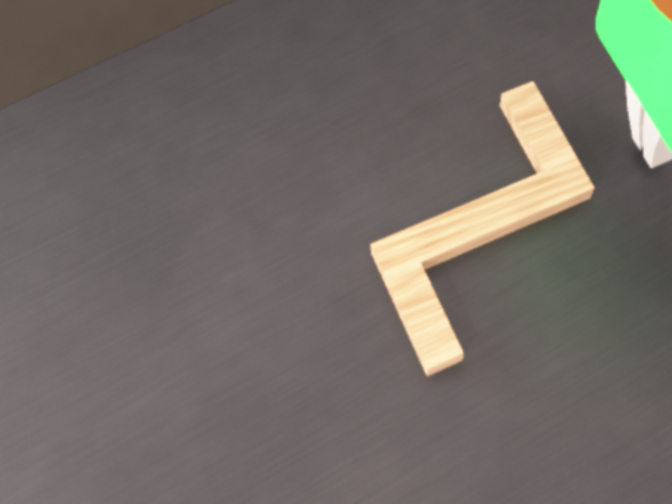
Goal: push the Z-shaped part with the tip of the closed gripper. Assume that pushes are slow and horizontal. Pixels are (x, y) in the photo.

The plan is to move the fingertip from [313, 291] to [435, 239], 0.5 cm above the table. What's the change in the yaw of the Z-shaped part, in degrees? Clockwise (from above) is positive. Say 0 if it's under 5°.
0
